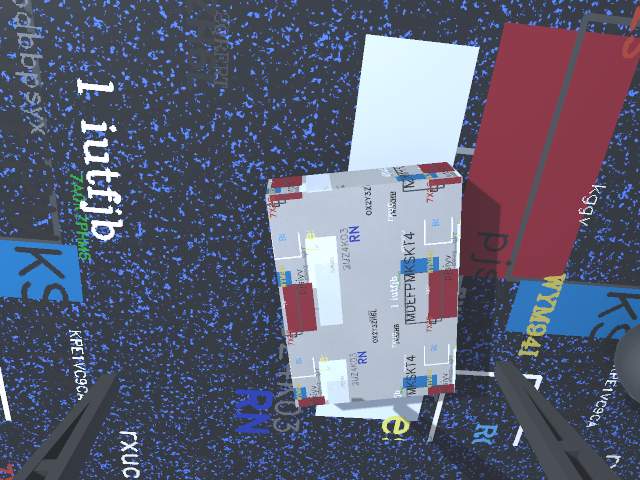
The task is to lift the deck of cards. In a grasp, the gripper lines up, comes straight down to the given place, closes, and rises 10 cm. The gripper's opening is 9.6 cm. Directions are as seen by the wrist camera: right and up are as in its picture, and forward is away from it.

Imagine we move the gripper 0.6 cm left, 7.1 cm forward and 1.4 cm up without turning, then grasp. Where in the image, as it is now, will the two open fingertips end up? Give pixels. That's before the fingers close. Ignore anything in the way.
[179, 292] and [417, 285]

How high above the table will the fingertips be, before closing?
0.7 cm

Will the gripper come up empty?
Yes.
